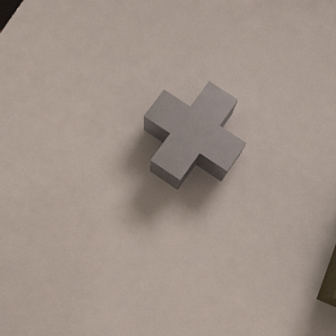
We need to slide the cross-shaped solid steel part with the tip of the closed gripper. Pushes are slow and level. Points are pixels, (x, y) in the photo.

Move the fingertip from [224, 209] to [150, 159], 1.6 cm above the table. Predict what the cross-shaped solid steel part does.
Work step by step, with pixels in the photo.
In the photo, it goes mostly left.
The center of mass is at [193, 136].
The push's line passes below the center of mass.
Pushing left, below the center of mass, turns it clockwise.
Answer: It slides, and turns clockwise by about 40° (seen from above).
